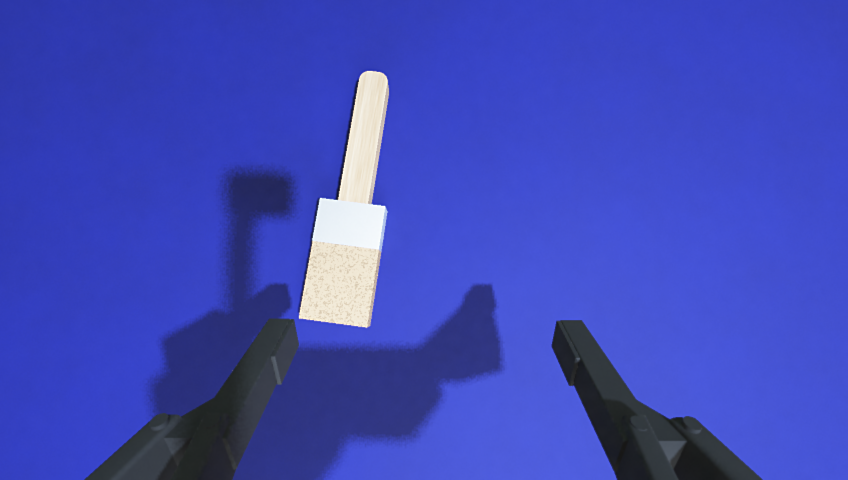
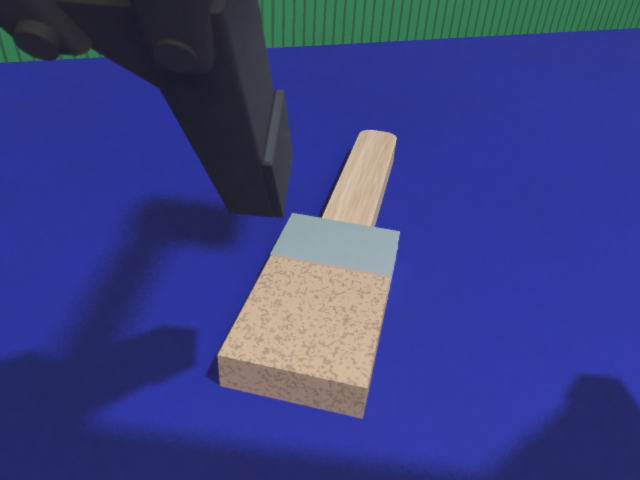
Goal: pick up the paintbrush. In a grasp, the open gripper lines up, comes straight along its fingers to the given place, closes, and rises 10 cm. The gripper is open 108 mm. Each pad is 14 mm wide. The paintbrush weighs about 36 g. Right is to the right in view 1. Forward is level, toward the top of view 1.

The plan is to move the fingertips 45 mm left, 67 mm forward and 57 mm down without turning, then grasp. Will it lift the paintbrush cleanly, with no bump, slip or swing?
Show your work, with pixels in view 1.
Open fingertips: (261, 209) and (439, 209)
Their height above the table: 9 mm
Way in: clear.
The fingers overlap it by 10 mm from their tips.
Width at the pads: 40 mm
Once gripped, the pads press on it about 5° from head-on.
Weight: about 36 g
Center of mass: (353, 211)
The pads can hold that.
Answer: Yes.

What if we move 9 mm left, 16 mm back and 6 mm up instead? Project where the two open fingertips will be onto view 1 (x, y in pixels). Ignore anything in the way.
(266, 374) and (538, 375)

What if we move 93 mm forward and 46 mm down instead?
(333, 161) and (516, 162)

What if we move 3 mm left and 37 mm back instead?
(284, 426) and (550, 427)
